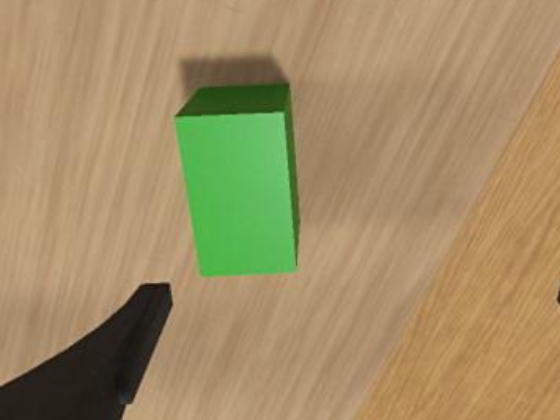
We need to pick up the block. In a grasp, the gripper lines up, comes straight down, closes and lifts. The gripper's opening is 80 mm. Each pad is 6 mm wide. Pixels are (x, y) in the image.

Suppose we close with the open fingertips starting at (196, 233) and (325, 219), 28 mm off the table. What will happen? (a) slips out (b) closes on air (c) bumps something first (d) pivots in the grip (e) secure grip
e
